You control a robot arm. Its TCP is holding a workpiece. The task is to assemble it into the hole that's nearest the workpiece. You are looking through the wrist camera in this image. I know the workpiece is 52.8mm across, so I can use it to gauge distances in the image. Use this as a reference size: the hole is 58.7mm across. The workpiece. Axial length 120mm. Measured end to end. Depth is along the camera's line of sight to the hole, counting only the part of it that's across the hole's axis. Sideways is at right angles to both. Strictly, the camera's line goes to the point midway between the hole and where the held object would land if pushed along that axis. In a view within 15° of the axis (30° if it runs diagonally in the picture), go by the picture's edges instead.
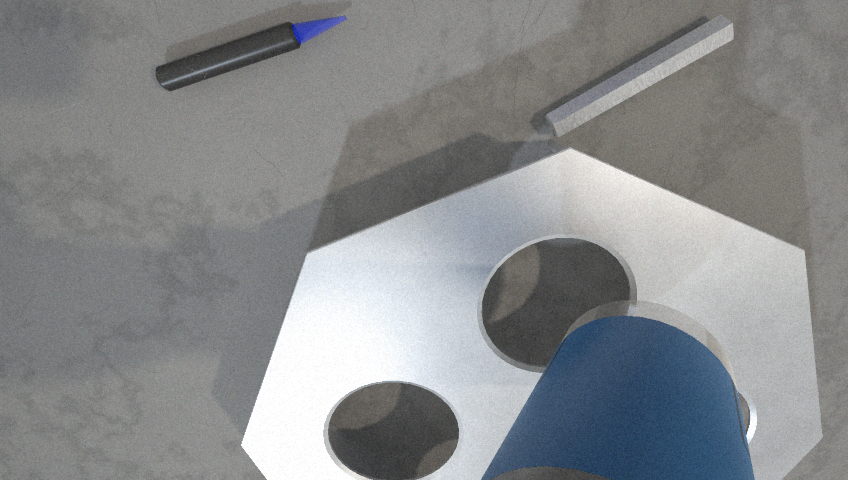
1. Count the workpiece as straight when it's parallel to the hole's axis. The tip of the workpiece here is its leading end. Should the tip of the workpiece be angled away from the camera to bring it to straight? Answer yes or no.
no

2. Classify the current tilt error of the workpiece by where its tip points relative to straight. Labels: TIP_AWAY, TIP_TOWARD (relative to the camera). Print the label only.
TIP_AWAY

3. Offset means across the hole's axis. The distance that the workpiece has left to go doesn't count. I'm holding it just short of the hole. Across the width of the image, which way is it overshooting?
To the right.

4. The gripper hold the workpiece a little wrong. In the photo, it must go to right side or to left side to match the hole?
Left side

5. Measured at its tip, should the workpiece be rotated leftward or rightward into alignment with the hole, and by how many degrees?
Leftward, 21°

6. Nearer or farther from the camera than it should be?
farther

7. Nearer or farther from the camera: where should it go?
nearer

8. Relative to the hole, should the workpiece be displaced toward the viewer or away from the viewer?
Toward the viewer
